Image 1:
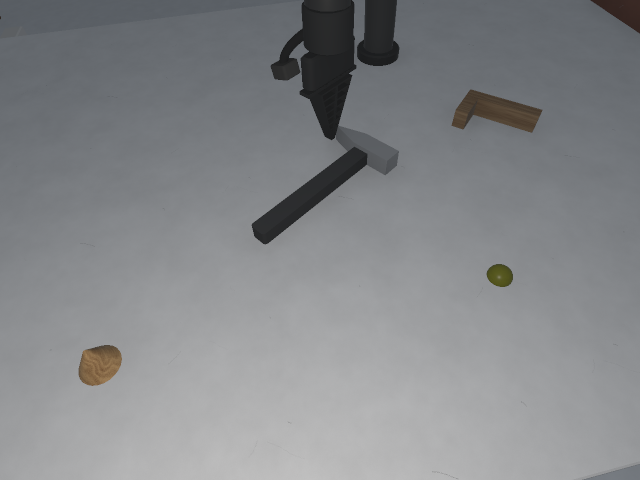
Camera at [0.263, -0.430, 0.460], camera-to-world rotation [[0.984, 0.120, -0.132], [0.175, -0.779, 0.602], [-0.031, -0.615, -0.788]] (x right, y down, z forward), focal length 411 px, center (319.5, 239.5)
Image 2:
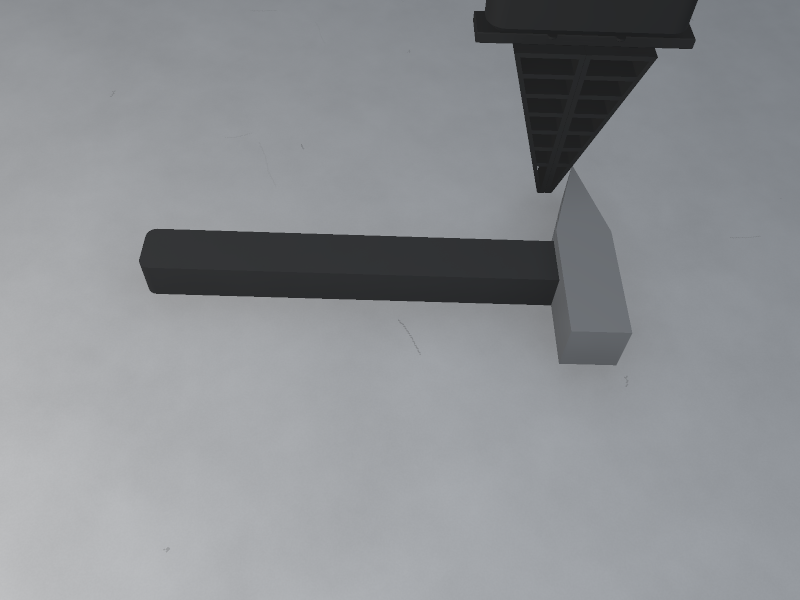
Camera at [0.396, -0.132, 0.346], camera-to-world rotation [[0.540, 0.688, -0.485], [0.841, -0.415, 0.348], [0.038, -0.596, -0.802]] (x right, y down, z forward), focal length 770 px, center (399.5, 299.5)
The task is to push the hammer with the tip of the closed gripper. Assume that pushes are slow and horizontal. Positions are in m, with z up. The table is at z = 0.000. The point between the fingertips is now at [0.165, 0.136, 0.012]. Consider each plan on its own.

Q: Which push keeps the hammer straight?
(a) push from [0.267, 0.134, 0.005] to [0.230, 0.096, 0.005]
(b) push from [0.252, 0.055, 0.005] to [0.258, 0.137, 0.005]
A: (a)

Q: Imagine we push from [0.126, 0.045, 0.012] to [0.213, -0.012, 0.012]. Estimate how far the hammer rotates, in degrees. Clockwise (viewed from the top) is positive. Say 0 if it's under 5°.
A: -36

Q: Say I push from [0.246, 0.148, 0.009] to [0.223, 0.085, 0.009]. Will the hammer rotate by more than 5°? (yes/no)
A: no
